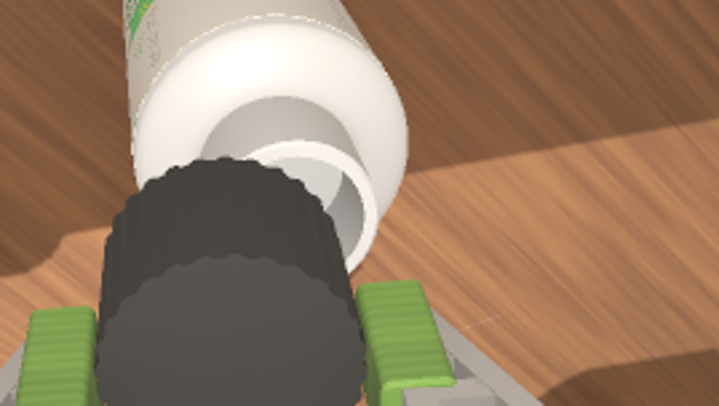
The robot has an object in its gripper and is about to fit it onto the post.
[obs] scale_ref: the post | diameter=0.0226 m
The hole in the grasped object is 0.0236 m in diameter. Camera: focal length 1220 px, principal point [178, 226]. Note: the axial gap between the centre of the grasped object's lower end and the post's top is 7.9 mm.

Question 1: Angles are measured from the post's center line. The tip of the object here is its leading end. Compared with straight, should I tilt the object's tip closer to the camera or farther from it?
Farther from the camera.
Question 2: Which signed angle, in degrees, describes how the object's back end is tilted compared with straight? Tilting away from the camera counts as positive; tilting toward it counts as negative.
+2°
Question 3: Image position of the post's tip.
[293, 222]
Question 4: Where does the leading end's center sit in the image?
[222, 263]
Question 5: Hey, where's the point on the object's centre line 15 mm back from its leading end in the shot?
[227, 330]
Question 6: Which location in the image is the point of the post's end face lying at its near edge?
[275, 148]
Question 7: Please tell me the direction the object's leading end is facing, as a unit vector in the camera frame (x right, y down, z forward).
[-0.01, -0.48, 0.88]
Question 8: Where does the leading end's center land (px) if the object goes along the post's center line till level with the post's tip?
[216, 235]
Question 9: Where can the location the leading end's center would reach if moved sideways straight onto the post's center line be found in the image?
[303, 250]
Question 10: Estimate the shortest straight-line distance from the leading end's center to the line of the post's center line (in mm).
10.2
